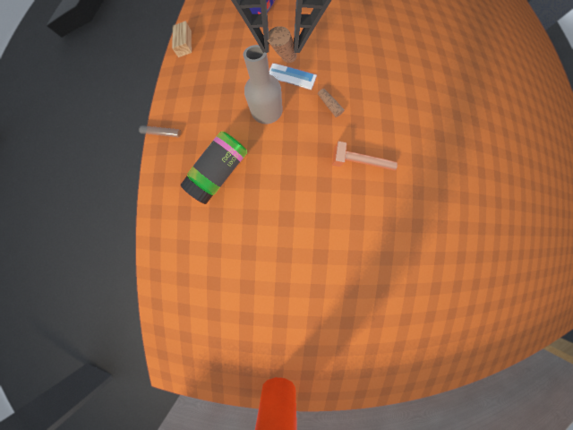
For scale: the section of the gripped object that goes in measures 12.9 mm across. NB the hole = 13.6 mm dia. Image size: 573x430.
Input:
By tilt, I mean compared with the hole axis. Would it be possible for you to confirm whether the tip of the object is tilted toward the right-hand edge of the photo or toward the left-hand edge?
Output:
It is tilted toward the right-hand edge.
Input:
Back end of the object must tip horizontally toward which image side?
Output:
Right
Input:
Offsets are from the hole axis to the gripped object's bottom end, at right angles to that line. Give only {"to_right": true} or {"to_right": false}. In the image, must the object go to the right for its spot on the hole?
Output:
{"to_right": false}
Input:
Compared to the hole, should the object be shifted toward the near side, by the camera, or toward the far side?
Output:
Toward the far side, 16 mm.
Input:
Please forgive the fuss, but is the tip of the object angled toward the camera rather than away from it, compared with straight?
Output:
No
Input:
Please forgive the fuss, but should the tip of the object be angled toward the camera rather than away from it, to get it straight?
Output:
Yes
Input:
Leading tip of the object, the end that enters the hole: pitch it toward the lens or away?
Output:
Toward the lens
